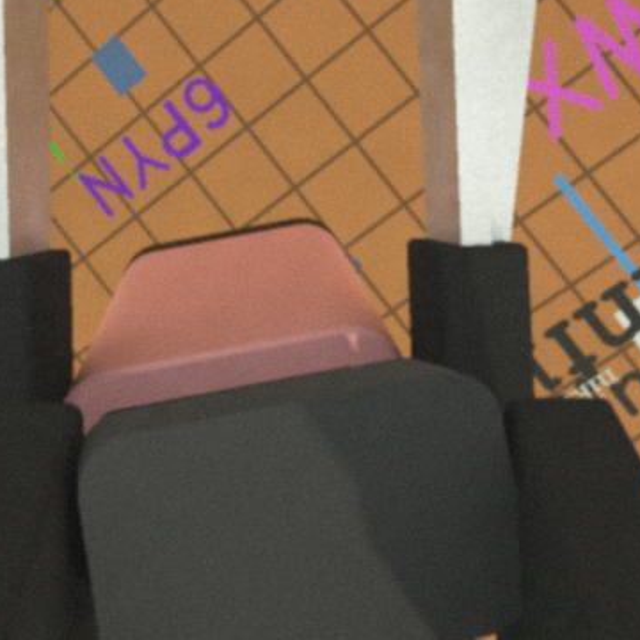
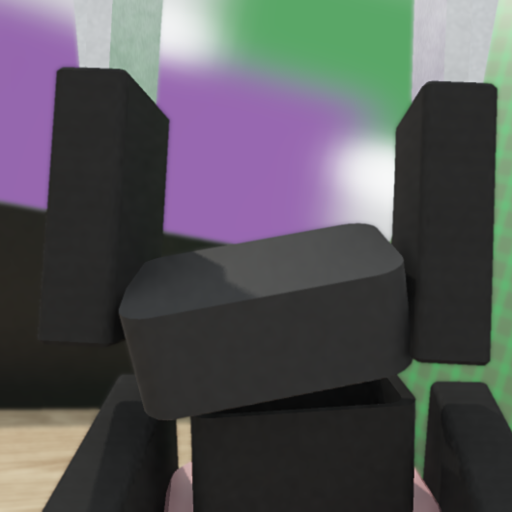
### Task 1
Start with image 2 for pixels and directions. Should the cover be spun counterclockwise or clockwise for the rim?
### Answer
Counterclockwise
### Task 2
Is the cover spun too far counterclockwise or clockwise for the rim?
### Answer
Clockwise
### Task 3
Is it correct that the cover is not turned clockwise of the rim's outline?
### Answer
No
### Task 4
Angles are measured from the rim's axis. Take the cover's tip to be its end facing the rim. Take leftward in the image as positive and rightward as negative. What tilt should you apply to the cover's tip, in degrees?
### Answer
8°
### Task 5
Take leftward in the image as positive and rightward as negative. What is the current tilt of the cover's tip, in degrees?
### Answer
-8°
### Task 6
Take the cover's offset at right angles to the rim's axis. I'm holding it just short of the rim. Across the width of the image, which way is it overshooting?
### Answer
To the left.
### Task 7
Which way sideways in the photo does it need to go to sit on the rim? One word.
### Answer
right
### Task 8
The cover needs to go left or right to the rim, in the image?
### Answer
Right
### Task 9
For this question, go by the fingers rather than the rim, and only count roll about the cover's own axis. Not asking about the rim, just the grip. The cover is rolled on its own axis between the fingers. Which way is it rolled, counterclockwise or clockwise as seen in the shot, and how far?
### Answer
Counterclockwise, 9°
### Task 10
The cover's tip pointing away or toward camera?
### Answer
away
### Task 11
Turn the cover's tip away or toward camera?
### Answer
toward
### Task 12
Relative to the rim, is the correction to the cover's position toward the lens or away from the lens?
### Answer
Away from the lens
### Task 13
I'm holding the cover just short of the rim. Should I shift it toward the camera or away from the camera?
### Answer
I should shift it away from the camera.
